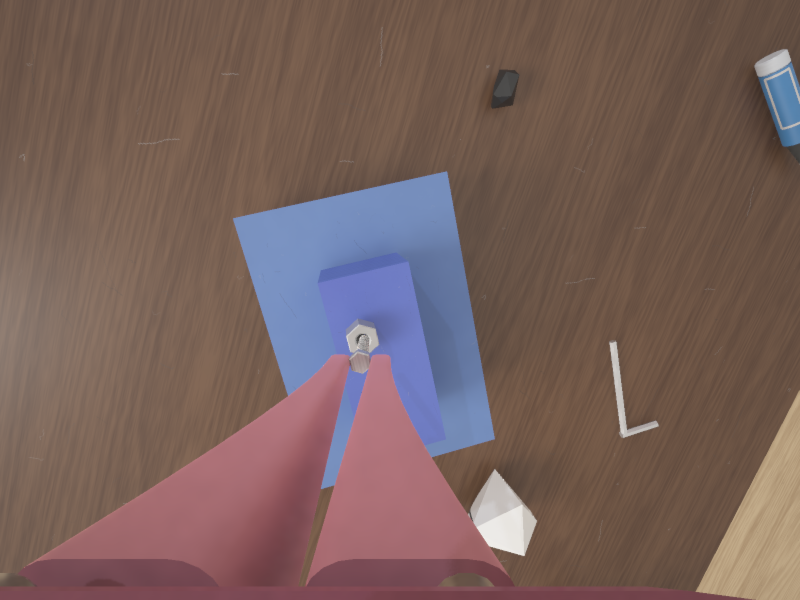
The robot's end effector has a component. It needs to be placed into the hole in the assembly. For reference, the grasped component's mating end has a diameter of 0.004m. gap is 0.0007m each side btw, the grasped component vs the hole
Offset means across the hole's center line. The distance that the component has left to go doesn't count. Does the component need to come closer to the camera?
No.
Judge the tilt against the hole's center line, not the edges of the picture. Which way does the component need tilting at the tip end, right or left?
Left
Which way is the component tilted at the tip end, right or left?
Right
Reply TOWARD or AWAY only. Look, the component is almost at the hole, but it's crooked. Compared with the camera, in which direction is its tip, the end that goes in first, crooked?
AWAY
